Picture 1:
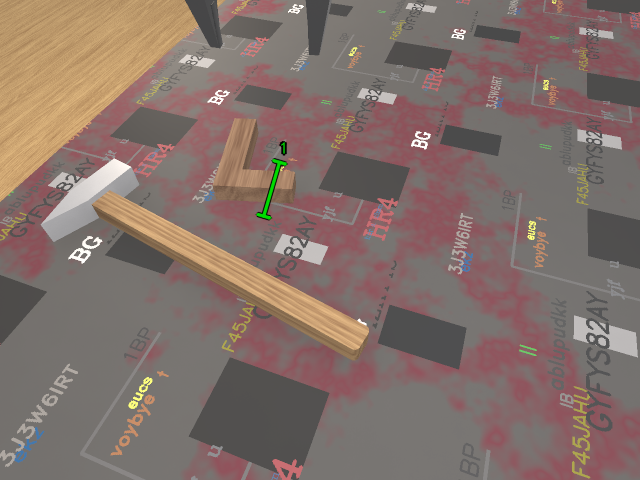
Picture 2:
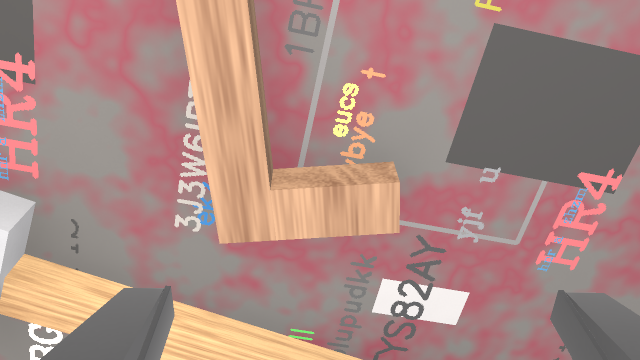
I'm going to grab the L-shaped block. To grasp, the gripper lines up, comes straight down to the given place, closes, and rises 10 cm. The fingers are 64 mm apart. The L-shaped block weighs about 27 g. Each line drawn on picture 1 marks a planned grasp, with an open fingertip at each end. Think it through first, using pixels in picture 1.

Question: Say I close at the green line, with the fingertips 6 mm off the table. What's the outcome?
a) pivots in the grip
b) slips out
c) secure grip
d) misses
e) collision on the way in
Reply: Open fingertips: (263, 216) and (279, 162)
Way in: clear.
The fingers overlap it by 11 mm from their tips.
Width at the pads: 20 mm
Once gripped, the pads press on it head-on.
Weight: about 27 g
Center of mass: (247, 166), 34 mm horizontally from the middle of where it's gripped
The pads can hold that.
Answer: c
